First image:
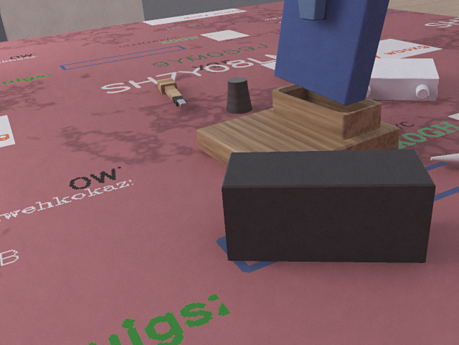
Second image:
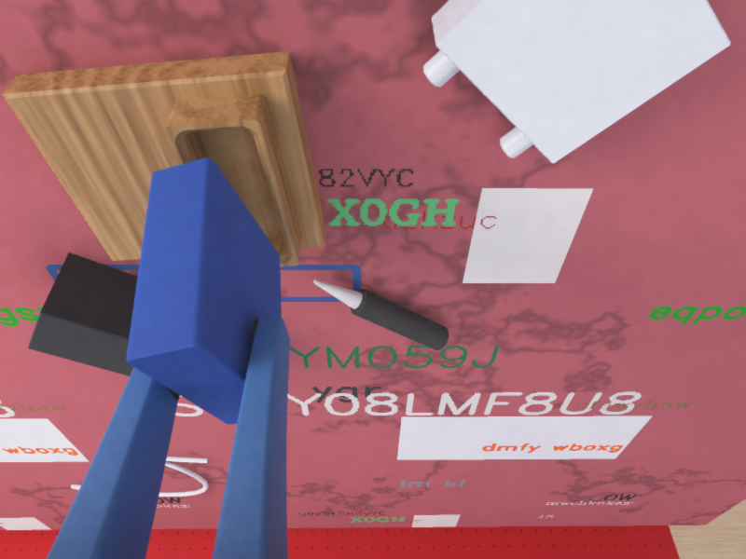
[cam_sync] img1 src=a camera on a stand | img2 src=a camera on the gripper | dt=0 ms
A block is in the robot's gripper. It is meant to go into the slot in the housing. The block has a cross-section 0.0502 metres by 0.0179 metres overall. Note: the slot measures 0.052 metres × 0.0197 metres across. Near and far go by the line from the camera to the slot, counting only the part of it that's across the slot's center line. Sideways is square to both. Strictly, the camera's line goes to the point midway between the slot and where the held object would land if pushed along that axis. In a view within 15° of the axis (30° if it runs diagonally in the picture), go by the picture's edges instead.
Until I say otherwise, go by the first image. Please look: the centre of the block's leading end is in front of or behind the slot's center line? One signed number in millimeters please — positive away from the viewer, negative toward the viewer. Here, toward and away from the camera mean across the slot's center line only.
-2.8
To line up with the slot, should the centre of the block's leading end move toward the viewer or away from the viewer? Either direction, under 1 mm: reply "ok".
Away
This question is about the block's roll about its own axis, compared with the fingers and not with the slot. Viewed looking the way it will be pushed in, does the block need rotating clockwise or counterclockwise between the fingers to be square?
clockwise
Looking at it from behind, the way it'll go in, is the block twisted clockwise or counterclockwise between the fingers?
counterclockwise
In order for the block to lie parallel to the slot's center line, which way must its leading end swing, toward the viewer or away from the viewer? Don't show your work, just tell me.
Toward
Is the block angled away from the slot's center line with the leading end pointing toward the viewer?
No
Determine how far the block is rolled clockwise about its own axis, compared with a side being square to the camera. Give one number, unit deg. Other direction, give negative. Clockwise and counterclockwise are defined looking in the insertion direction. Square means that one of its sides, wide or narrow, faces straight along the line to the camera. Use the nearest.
+35.9
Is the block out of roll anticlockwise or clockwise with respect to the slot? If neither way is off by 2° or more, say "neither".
Anticlockwise
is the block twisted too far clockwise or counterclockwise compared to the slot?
counterclockwise
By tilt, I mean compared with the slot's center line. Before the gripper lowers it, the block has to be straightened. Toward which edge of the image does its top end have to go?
Left
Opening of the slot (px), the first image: (323, 96)
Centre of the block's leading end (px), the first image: (317, 86)
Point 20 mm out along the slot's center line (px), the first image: (324, 59)
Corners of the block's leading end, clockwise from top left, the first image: (273, 75), (294, 70), (365, 99), (345, 106)
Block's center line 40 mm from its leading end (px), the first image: (332, 9)
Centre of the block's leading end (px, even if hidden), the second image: (223, 219)
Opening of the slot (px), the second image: (240, 205)
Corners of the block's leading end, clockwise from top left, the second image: (151, 172), (210, 156), (280, 256), (233, 267)
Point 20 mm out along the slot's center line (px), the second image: (229, 252)
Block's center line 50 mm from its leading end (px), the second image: (216, 372)
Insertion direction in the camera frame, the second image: [-0.01, -0.76, 0.65]
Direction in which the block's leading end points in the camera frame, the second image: [-0.11, -0.84, 0.53]
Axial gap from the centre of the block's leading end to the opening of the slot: 6.1 mm
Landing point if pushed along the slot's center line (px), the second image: (226, 205)
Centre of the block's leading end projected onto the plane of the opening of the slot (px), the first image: (317, 97)
